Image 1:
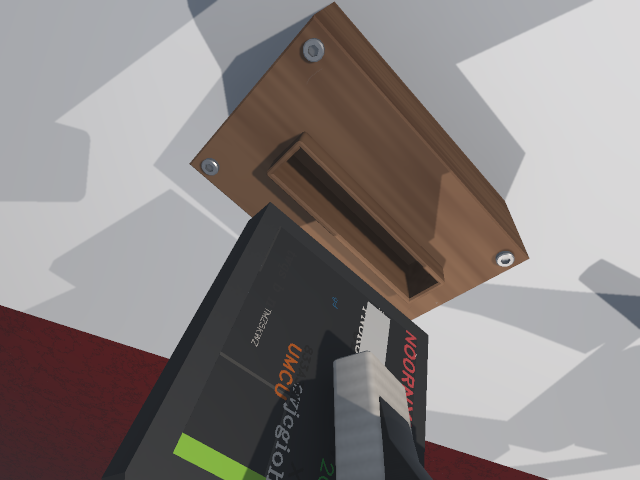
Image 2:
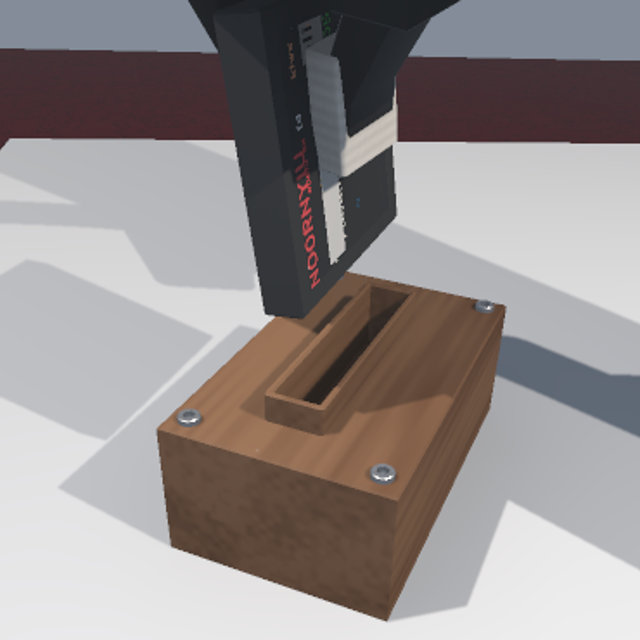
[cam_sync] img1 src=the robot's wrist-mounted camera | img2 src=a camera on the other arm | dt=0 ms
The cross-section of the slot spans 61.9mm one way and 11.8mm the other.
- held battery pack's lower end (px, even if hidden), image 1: x=344, y=279
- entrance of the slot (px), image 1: x=360, y=232
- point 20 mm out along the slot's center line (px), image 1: x=353, y=273
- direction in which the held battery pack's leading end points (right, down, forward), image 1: [0.22, -0.65, 0.72]
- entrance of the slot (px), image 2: x=348, y=336
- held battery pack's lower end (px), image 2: x=338, y=262
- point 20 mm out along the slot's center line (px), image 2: x=351, y=265
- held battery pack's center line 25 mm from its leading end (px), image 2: x=326, y=160
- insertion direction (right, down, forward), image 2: [-0.04, 0.83, 0.56]
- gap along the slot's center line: 20.1 mm
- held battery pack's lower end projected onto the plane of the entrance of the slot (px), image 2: x=336, y=333
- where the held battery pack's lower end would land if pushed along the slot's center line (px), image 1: x=351, y=238

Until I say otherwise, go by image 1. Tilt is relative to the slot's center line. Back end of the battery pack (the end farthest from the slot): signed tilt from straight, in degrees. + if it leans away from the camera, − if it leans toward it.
7°

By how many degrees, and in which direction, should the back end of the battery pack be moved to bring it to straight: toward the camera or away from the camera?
7°, toward the camera

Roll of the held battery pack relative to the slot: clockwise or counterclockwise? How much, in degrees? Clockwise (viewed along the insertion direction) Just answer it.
0°

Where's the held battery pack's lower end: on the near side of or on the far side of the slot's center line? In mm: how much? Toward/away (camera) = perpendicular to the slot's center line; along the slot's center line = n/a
far side, 2.7 mm

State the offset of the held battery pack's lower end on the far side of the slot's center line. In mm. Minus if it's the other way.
2.7

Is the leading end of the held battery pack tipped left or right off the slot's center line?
right

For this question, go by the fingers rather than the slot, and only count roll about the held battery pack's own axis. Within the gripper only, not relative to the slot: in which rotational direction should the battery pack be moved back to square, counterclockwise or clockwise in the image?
Clockwise

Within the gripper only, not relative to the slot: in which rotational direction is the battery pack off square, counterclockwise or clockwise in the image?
Counterclockwise

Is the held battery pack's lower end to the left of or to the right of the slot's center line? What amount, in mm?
left, 2.2 mm

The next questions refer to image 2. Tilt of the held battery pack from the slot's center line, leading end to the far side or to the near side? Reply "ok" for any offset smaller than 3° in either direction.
ok

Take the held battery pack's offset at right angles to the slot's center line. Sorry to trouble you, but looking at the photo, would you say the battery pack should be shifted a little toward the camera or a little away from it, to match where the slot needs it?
toward

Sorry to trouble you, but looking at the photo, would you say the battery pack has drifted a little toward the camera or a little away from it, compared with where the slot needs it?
away
